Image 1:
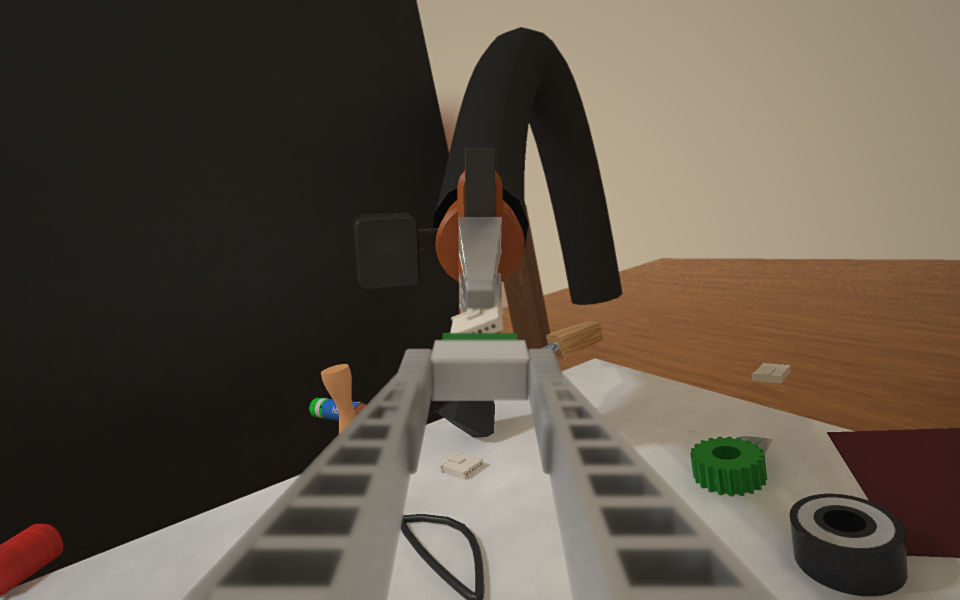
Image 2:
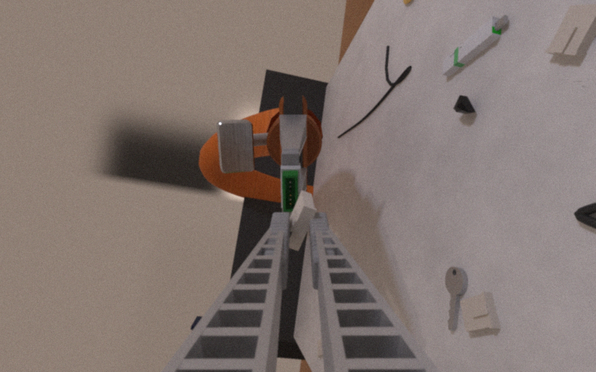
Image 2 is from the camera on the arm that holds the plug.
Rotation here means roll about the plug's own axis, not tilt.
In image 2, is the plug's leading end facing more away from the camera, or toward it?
away
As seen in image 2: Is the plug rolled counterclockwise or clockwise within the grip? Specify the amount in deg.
clockwise, 22°
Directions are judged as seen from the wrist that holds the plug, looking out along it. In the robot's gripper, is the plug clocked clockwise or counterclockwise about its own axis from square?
clockwise
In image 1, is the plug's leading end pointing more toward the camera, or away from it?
toward
